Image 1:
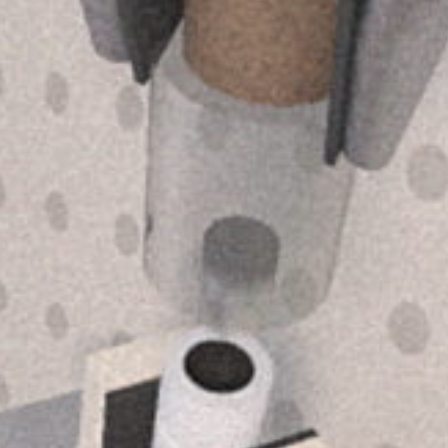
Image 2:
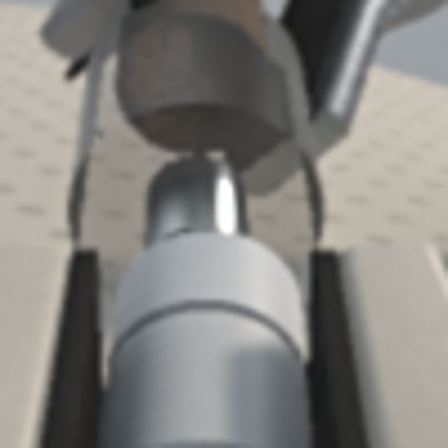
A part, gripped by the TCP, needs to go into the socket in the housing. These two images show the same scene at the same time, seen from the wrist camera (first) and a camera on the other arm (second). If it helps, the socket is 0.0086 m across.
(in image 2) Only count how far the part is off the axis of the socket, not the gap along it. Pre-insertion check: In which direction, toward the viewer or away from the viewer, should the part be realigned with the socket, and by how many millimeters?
Toward the viewer, 1 mm
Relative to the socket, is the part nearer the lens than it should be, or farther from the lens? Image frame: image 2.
Farther
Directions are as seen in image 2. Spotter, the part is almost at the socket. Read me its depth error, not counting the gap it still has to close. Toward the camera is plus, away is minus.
-1 mm
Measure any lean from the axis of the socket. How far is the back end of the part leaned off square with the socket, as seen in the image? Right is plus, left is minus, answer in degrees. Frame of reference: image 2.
-2°
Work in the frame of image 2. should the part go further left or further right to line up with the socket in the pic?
further right
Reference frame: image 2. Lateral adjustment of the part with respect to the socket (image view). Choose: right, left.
Right
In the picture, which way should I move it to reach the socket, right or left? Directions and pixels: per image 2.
right
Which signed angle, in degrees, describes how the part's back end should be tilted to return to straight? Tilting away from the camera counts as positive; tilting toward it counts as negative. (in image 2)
+2°
